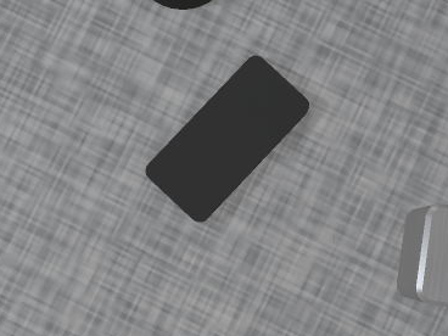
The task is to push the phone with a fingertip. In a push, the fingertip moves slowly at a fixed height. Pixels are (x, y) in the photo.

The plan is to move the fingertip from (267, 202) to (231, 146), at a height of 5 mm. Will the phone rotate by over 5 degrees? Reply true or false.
false
